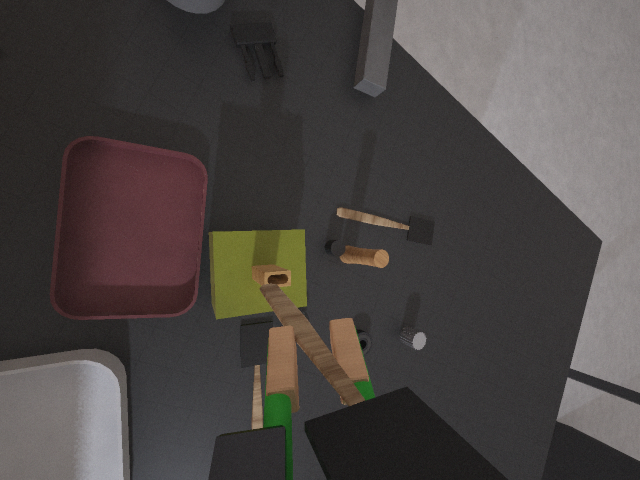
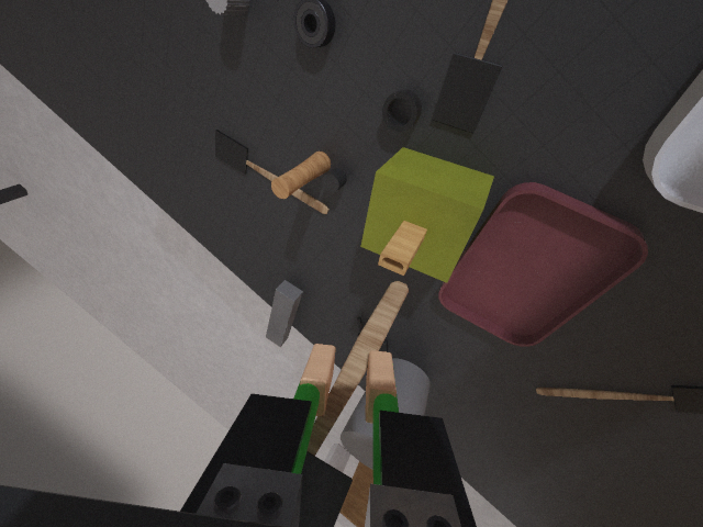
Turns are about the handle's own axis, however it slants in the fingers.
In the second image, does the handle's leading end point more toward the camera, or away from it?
Away
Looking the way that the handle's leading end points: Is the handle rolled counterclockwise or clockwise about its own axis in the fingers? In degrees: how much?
Clockwise, 6.2°
